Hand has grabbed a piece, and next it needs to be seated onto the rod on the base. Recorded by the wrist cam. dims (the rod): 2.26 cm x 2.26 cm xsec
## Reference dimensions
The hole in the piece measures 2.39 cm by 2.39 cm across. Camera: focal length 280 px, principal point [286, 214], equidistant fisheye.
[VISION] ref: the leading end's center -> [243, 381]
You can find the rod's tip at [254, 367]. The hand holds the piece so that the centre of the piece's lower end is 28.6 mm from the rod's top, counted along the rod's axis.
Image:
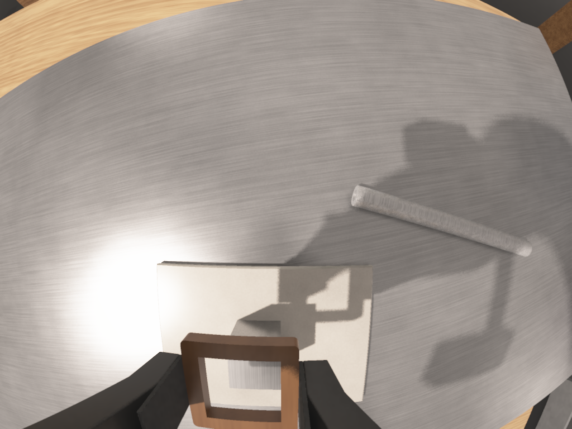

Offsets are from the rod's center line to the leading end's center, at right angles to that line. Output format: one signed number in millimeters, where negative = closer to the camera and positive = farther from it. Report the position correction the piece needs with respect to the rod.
9.5

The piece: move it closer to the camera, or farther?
Farther

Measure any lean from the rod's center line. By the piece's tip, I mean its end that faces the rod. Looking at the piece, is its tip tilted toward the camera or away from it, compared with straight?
toward

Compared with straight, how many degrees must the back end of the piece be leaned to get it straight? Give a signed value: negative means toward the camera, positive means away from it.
-3°

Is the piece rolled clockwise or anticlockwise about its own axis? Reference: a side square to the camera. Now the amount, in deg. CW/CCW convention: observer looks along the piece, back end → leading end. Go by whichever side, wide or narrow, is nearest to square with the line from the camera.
anticlockwise, 14°
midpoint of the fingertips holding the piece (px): [241, 384]
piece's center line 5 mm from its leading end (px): [241, 390]
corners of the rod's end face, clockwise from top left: [226, 343], [281, 344], [281, 389], [229, 388]
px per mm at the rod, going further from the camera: 2.0
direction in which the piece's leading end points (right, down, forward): [0.00, 0.00, 1.00]
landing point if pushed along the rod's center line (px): [251, 347]
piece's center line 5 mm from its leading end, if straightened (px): [241, 389]
